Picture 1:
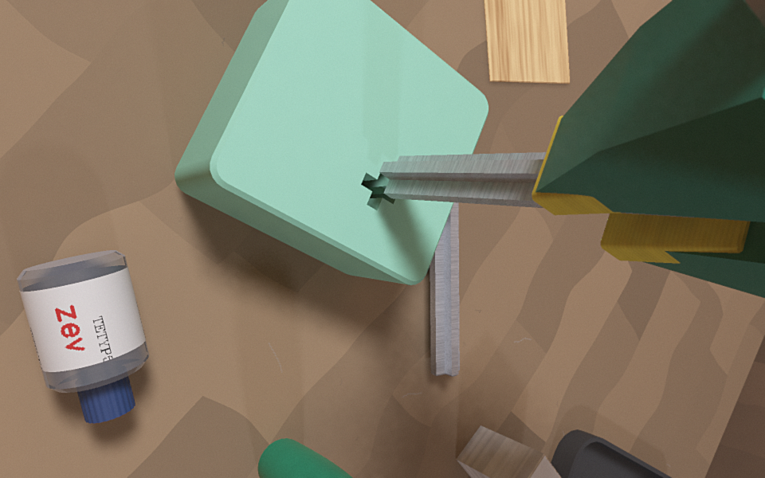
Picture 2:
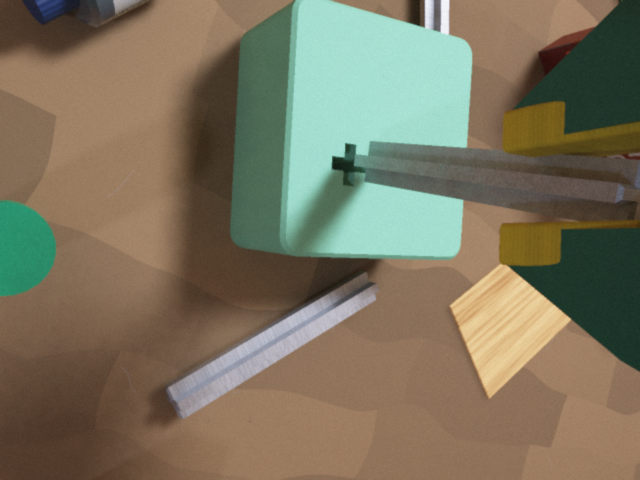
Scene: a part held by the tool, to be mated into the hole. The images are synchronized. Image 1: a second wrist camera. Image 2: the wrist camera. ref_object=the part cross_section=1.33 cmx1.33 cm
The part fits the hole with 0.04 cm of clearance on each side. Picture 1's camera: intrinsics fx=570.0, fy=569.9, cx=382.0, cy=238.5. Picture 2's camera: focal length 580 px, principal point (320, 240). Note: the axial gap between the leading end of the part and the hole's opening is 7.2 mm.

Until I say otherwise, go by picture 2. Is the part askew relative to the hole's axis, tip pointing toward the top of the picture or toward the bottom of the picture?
Up
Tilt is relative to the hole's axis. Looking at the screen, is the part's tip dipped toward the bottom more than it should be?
No
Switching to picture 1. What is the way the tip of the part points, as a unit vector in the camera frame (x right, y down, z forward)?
[-0.63, -0.10, 0.77]
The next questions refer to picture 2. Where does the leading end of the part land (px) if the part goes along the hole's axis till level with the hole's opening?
(358, 163)
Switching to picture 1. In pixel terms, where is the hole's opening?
(379, 188)
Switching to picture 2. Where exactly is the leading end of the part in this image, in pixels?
(370, 161)
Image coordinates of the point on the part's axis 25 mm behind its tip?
(418, 168)
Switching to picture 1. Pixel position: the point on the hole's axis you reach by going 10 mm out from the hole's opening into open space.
(396, 187)
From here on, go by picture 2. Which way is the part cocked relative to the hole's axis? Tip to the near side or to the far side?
Far side
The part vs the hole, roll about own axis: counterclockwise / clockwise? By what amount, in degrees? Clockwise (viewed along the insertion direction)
0°
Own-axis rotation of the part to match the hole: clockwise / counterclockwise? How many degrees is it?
0°
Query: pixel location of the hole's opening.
(349, 164)
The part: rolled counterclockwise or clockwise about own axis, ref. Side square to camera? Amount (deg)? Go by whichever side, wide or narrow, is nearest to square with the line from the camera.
0°
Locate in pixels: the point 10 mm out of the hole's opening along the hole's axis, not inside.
(366, 162)
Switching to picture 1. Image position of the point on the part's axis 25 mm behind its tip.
(450, 178)
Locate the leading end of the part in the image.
(393, 177)
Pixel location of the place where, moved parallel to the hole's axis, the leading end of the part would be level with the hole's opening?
(381, 178)
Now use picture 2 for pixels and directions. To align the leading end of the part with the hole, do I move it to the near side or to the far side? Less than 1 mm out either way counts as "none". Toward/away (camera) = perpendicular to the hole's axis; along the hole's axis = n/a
Near side
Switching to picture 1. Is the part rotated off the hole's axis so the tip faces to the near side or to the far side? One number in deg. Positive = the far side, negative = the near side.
-6
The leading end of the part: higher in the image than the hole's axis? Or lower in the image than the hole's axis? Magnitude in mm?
3.2 mm higher
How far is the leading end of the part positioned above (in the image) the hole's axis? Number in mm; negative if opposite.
3.2
